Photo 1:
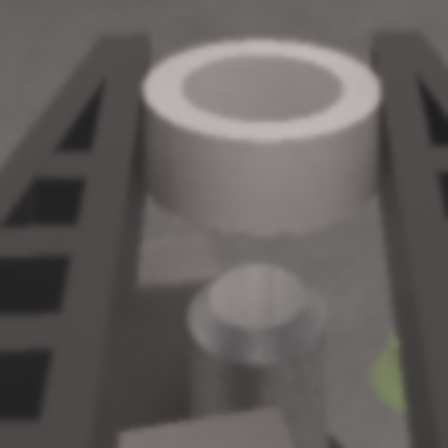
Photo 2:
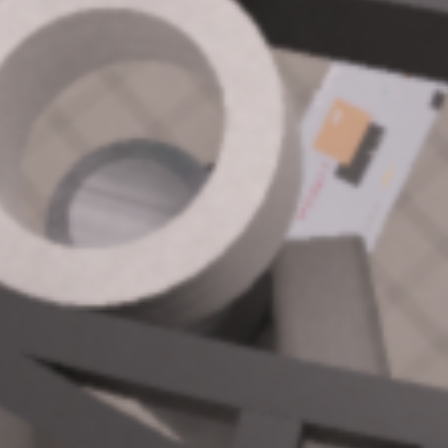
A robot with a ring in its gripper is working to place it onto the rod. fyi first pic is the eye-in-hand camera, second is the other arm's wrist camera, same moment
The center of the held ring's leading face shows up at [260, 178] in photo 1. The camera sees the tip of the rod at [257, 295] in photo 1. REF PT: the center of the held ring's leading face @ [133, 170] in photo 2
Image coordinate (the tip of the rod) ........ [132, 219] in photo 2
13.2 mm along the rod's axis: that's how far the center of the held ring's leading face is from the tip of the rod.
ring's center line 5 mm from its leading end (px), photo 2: [113, 144]
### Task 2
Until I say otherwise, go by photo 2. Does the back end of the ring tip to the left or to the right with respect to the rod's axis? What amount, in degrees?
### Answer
left, 6.6°
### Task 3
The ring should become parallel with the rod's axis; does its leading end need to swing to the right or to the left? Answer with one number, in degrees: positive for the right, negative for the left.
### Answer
-6.6
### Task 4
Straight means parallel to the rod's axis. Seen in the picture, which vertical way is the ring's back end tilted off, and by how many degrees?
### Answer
Up, 3.0°
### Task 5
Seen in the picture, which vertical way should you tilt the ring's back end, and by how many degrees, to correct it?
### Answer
Down, 3.0°
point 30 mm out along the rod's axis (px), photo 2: [59, 86]
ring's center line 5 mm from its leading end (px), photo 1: [261, 123]
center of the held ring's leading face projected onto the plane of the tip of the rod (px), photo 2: [157, 219]
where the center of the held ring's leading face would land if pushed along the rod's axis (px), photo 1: [262, 307]
